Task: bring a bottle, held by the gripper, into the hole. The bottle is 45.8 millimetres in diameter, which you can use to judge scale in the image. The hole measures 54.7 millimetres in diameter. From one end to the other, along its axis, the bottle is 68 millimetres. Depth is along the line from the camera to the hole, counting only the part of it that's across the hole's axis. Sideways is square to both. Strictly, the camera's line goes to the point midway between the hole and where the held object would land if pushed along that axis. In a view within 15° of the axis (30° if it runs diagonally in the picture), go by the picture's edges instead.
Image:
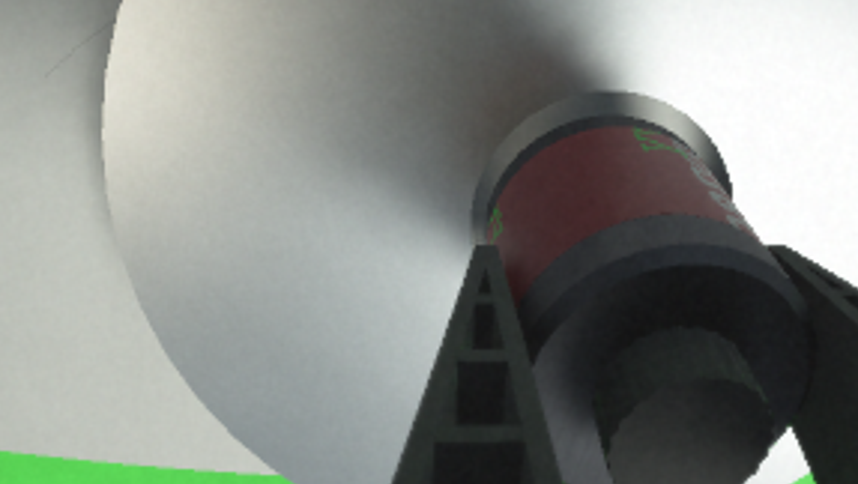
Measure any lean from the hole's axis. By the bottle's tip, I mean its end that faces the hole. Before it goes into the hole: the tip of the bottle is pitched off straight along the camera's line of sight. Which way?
Toward the lens
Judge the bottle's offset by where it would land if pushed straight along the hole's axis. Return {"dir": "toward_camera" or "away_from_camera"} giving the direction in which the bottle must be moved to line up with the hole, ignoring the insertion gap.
{"dir": "away_from_camera"}
